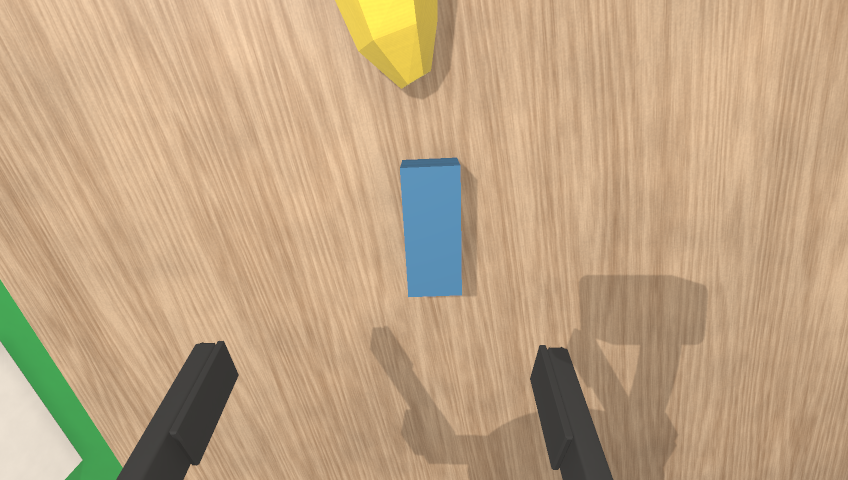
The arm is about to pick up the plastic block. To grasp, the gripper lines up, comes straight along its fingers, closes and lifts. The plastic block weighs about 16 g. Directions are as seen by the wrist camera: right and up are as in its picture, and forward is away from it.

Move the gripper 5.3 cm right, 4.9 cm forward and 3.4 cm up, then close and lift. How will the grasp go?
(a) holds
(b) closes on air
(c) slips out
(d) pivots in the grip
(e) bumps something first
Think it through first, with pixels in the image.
Open fingertips: (431, 232) and (636, 234)
Their height above the table: 1.1 cm
Way in: a finger hits the plastic block at (429, 256).
Answer: e

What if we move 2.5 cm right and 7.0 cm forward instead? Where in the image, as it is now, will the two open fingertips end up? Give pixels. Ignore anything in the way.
(366, 310) and (546, 312)

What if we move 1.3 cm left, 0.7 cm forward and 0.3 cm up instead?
(200, 340) and (481, 343)

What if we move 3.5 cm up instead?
(232, 225) and (534, 229)

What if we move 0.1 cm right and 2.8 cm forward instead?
(277, 331) and (515, 334)
